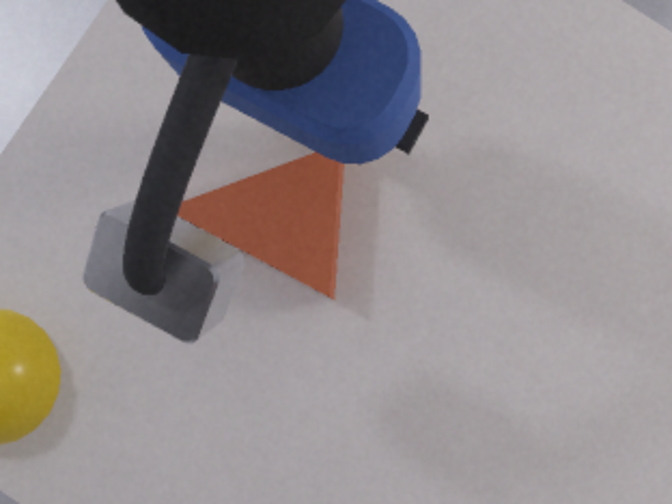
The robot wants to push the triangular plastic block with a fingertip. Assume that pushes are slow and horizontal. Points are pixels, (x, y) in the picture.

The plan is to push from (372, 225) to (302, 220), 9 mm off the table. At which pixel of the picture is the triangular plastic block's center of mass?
(282, 219)

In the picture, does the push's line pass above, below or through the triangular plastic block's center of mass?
Through it

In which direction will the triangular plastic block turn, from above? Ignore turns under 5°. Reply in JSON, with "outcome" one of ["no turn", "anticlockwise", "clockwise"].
{"outcome": "no turn"}
